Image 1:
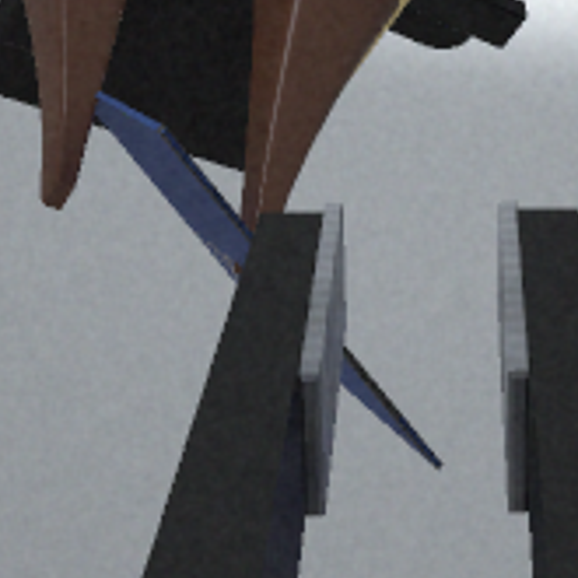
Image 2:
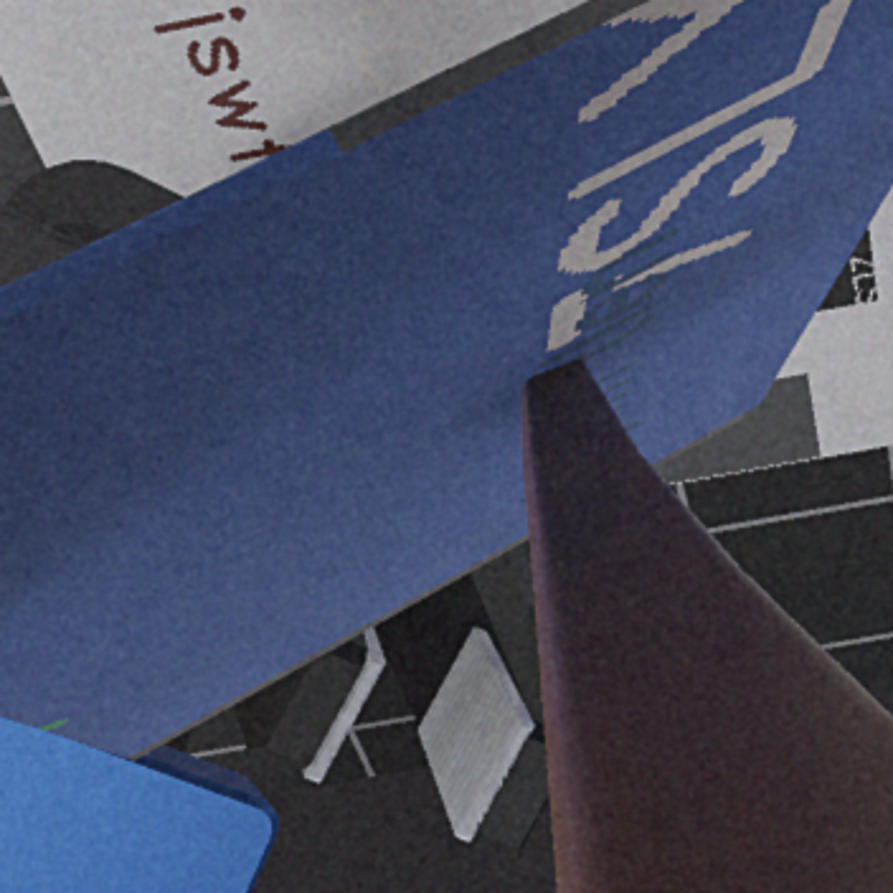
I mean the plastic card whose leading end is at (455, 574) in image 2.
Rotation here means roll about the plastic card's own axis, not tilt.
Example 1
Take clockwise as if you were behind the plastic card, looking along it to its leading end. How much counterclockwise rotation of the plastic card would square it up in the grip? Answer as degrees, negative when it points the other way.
-28

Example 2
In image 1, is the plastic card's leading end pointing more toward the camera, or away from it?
toward

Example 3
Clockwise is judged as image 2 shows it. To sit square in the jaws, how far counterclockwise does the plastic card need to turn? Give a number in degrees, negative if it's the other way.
-28

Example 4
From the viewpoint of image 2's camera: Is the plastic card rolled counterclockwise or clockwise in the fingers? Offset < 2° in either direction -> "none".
counterclockwise

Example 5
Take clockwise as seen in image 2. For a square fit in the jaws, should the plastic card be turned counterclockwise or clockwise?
clockwise
